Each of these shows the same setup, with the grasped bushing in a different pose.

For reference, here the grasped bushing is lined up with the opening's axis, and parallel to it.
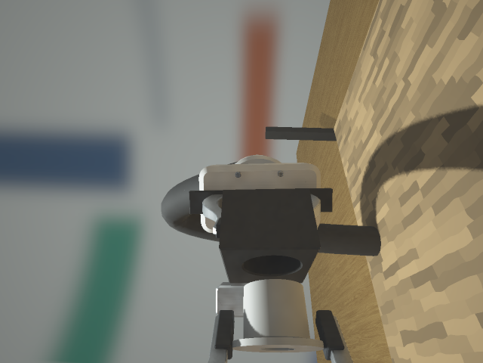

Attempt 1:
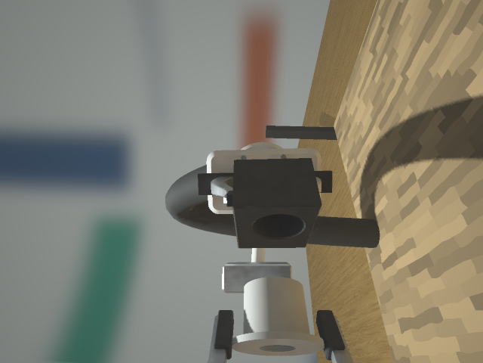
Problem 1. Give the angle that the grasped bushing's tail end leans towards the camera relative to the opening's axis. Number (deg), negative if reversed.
5
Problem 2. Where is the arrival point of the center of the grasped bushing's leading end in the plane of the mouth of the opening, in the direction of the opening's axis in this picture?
(269, 227)
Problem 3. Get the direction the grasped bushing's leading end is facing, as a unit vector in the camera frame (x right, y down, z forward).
[0.02, -0.73, 0.68]

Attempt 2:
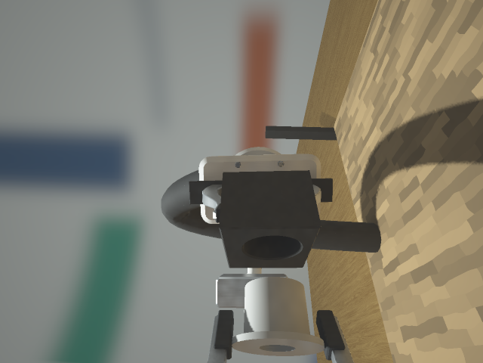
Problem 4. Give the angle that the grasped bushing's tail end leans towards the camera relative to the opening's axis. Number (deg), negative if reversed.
5
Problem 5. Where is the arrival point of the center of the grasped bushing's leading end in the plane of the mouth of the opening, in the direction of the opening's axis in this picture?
(271, 254)
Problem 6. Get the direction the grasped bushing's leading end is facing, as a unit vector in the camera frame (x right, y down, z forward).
[0.04, -0.73, 0.68]

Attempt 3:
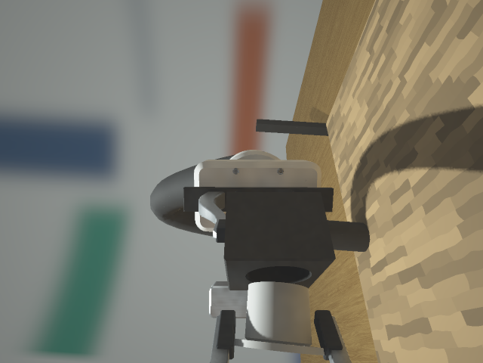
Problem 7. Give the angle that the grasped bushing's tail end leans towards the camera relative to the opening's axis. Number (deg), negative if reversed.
-3
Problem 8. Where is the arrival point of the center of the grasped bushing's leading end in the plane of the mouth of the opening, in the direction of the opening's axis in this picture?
(277, 279)
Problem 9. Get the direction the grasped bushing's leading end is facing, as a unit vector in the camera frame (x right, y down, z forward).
[0.09, -0.84, 0.53]

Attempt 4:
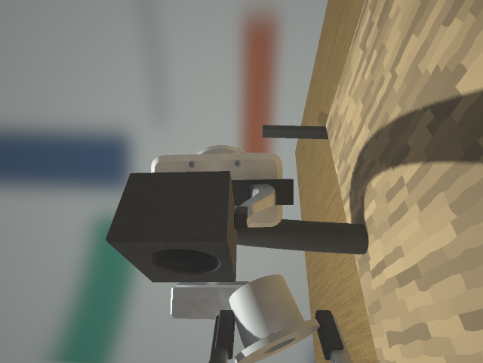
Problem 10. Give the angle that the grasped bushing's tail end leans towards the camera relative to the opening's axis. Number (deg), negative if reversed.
7
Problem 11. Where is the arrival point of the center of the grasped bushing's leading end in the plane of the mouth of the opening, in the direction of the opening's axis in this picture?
(256, 278)
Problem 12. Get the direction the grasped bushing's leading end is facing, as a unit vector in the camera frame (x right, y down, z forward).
[-0.34, -0.69, 0.64]

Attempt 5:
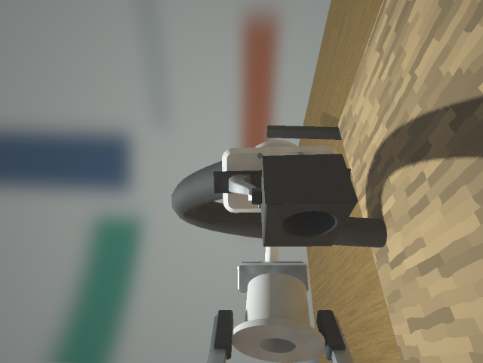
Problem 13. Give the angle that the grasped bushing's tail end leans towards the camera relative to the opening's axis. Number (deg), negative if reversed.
15
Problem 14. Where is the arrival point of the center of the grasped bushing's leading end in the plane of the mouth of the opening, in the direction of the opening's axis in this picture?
(272, 230)
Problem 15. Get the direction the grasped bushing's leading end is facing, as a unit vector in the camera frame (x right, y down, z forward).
[0.10, -0.61, 0.79]

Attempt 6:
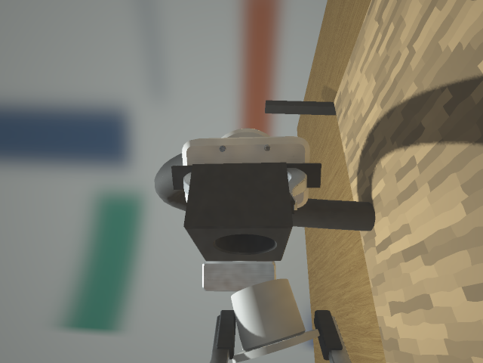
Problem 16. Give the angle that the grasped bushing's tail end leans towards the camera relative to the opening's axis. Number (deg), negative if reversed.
0
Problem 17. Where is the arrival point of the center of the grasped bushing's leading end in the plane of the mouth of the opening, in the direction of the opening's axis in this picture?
(258, 252)
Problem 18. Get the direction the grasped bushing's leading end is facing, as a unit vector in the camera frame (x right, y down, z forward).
[-0.25, -0.81, 0.53]

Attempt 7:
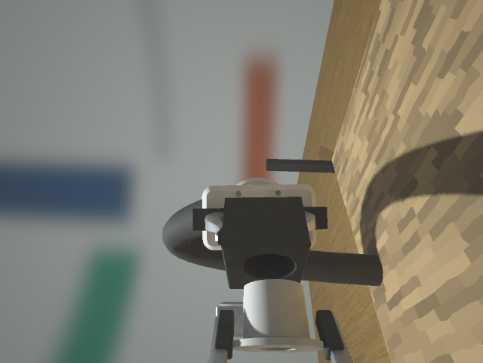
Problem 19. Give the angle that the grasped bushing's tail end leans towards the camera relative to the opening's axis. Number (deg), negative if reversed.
-7
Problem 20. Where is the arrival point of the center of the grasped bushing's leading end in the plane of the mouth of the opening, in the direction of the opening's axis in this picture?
(270, 259)
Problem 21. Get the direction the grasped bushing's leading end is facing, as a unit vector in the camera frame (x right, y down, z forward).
[0.01, -0.79, 0.62]
